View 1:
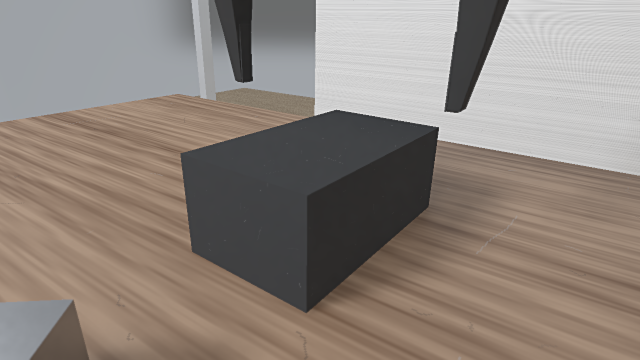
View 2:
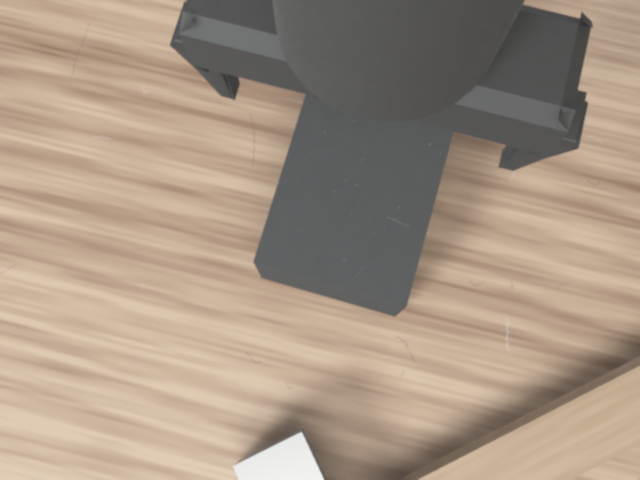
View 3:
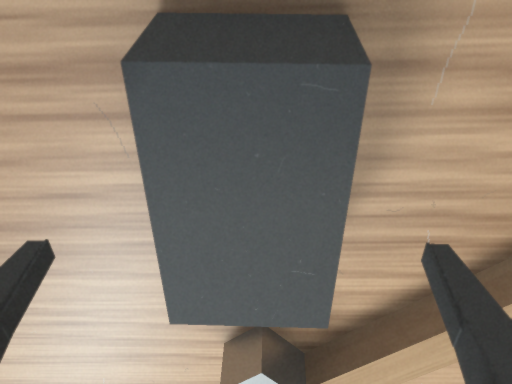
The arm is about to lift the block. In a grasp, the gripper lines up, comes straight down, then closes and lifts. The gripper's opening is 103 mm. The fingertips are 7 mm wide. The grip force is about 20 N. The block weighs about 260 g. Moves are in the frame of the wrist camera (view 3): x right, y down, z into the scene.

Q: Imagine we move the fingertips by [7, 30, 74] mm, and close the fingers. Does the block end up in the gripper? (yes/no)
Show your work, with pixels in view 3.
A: Open fingertips: [144, 293] and [375, 296]
Their height above the table: 21 mm
Way in: clear.
Between the pads: nothing. They close 5 mm to the side of it.
Answer: no
